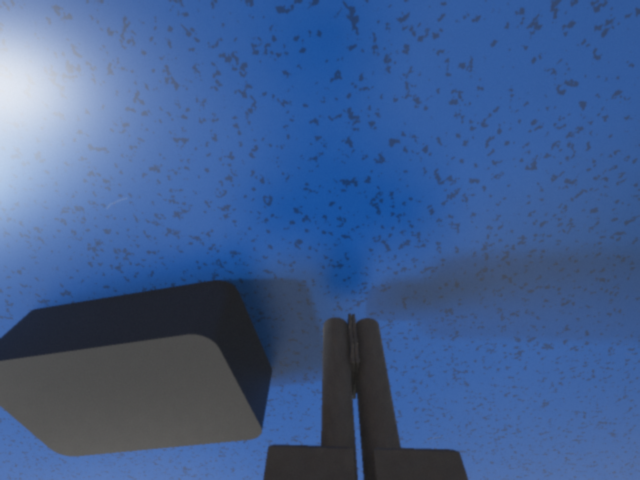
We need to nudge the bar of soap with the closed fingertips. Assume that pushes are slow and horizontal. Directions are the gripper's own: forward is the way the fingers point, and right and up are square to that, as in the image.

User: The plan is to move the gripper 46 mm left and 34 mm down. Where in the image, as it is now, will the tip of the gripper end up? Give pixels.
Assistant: (225, 393)

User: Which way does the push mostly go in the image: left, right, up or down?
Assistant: left

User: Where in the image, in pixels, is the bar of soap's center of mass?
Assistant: (140, 373)

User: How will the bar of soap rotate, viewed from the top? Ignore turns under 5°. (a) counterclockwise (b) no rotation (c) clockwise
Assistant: c

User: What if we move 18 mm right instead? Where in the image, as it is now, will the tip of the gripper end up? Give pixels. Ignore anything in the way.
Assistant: (405, 333)
